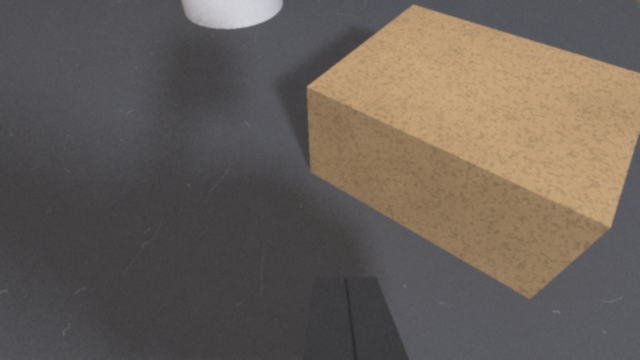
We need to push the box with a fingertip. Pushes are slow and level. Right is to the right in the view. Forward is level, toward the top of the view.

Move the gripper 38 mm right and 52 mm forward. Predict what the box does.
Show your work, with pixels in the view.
The push goes from (345, 297) to (431, 174).
In the view, it goes mostly up.
The center of mass is at (463, 130). Projected to the push's height, it's at (459, 140).
The push's line passes through the center of mass.
Pushing up, through the center of mass, slides it with almost no turn.
Answer: It slides along with almost no turn.

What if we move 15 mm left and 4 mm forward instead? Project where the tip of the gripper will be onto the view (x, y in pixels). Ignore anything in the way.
(298, 286)
